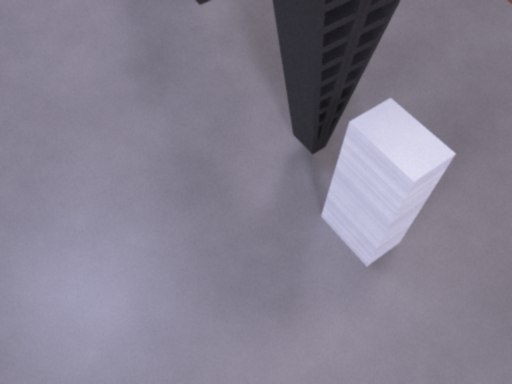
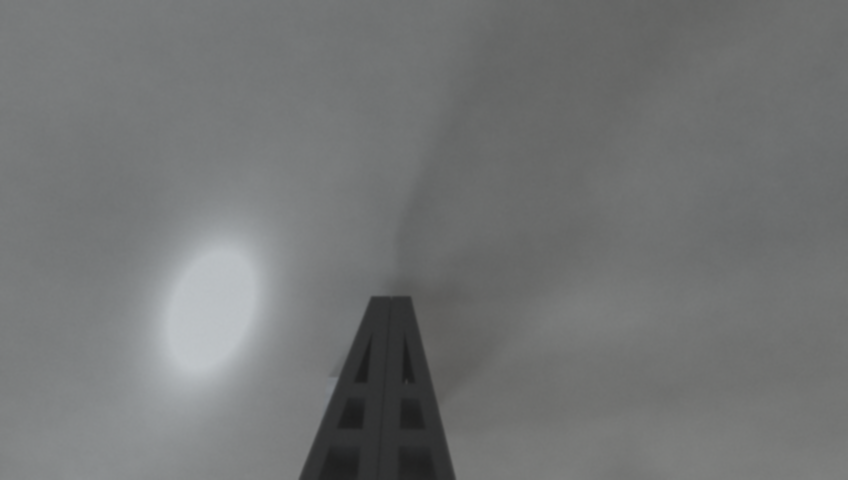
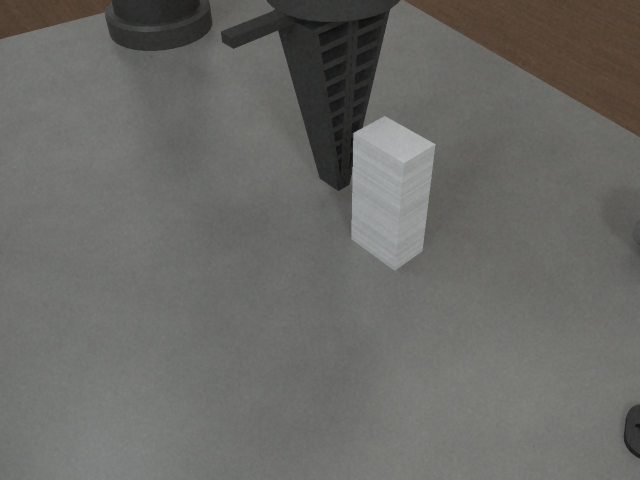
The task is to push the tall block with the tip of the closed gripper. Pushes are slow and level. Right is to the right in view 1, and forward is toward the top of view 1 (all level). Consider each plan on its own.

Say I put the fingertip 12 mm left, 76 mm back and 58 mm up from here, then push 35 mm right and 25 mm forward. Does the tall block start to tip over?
Yes

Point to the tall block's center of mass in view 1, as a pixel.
(377, 189)

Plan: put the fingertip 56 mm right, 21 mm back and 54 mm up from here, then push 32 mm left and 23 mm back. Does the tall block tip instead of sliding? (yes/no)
yes

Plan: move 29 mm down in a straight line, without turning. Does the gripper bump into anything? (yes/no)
yes
